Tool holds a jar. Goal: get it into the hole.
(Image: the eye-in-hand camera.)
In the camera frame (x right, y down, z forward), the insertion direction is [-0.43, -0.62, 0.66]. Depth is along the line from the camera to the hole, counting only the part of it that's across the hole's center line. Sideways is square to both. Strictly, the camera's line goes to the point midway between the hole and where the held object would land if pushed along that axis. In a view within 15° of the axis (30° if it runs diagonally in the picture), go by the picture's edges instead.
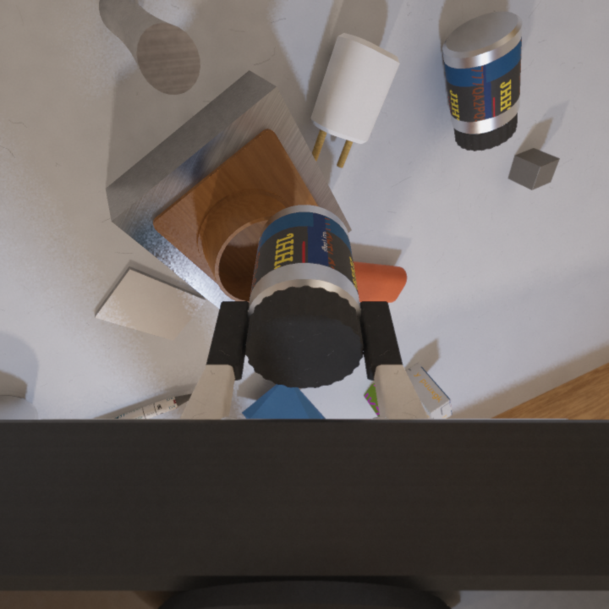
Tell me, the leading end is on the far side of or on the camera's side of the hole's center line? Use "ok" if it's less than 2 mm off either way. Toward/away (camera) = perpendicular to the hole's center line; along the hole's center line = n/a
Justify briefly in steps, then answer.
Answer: Leading end at (304,243), hole at (266,263)
Gap along the axis ≈ 15.0 mm
Pushed straight in, it lands at (290,227)
Its miss has a component of 14.3 px towards the camera
Scale that way ≈ 1.66 px/mm
Offset = 14.3 / 1.66 = 8.6 mm
Final answer: Camera's side

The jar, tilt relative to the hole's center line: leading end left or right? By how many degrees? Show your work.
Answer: Leading end at (304,243)
50 mm back along its center line: (304,326)
If it were straight, that would be at (366,316)
The difference has a component of 55.8 px left
At about 2.91 px/mm, that's 55.8 / 2.91 = 19.2 mm
Its tail end leans asin(19.2 / 50) = 23° that way, so its leading end points right
Final answer: Right, 23°
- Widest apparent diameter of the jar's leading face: 80 px
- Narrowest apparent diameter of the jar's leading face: 67 px
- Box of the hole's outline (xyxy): [218, 219, 309, 301]
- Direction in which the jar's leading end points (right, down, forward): [0.00, -0.69, 0.73]
